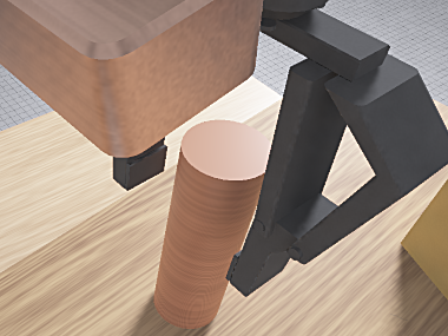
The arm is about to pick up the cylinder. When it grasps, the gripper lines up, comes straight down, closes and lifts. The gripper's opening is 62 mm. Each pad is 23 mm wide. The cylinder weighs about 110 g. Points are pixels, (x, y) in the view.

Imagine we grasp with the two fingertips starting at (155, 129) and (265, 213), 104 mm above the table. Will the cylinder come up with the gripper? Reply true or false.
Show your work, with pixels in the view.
Way in: clear.
The fingers overlap it by 6 mm from their tips.
Width at the pads: 36 mm
Once gripped, the pads press on it head-on.
Weight: about 110 g
Center of mass: (203, 237), 8 mm horizontally from the middle of where it's gripped
The pads can hold that.
Answer: true
